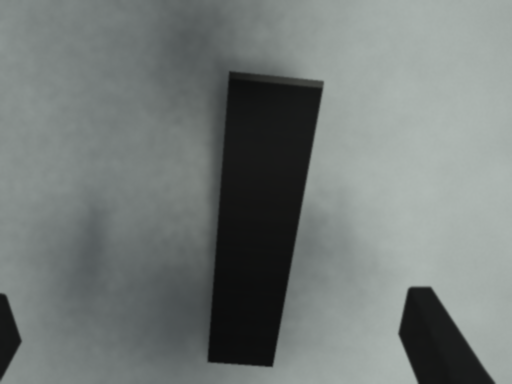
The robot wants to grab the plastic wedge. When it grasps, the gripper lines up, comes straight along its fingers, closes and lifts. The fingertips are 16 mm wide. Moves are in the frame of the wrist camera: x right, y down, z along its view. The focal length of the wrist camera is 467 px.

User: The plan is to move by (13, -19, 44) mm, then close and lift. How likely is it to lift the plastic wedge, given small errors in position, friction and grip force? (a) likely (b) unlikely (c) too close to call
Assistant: b

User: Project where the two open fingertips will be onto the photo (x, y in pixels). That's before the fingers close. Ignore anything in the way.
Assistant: (122, 226) and (401, 222)

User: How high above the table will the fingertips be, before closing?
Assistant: 34 mm
